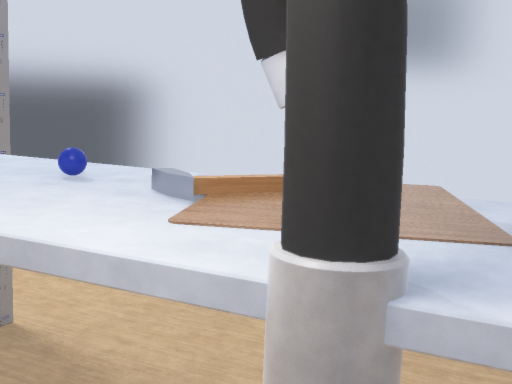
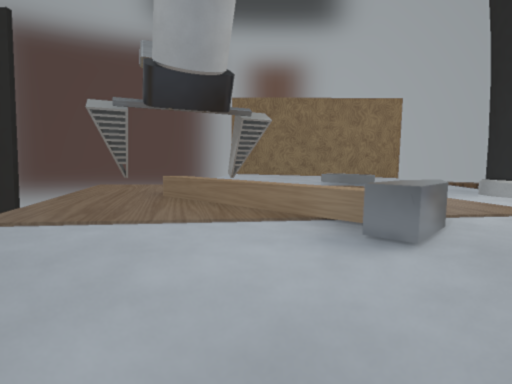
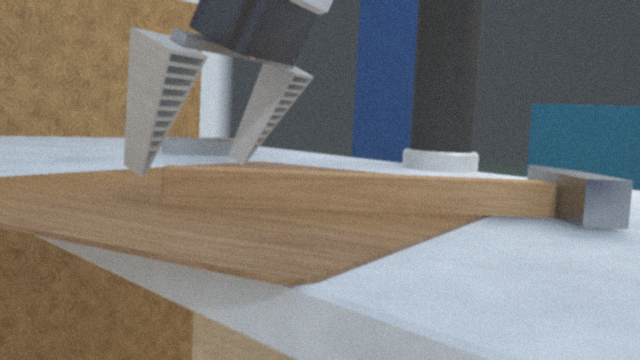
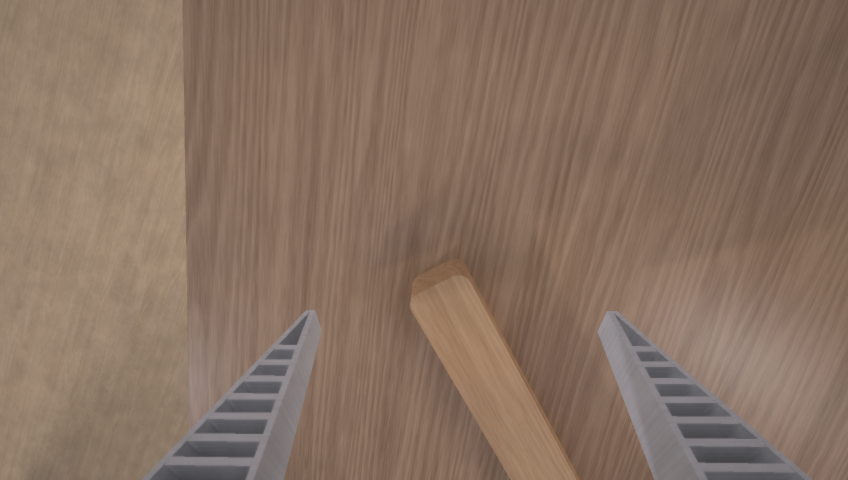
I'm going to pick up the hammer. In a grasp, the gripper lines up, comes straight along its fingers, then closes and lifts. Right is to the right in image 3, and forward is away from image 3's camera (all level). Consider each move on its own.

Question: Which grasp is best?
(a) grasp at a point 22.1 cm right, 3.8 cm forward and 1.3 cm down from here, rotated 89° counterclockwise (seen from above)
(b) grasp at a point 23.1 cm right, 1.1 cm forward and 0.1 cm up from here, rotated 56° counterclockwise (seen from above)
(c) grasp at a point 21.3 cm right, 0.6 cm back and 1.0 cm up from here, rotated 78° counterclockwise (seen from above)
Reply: (a)

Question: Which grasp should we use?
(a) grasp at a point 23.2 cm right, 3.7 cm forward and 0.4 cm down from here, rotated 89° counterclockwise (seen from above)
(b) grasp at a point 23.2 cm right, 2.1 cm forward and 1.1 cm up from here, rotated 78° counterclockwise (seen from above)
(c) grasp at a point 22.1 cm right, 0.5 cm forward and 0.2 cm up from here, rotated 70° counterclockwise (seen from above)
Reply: (a)

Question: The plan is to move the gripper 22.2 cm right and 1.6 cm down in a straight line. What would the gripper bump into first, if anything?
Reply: The hammer
